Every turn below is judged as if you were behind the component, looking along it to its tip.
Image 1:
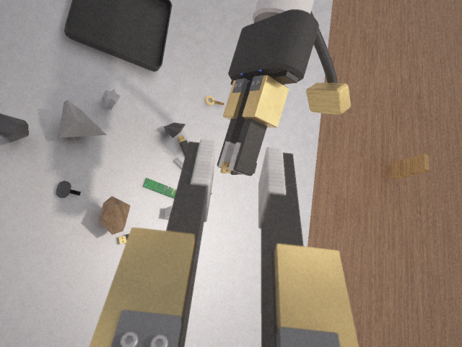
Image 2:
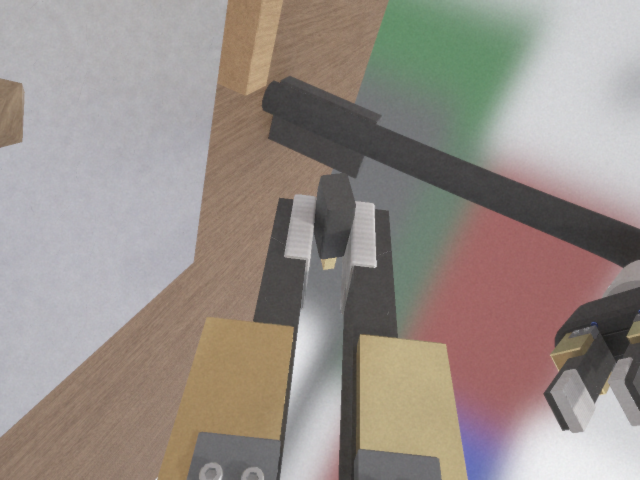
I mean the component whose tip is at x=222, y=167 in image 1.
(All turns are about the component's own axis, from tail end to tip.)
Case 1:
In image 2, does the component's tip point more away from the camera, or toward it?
away
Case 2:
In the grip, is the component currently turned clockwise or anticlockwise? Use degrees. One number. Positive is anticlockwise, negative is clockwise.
16.4
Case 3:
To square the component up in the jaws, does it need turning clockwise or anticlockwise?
clockwise
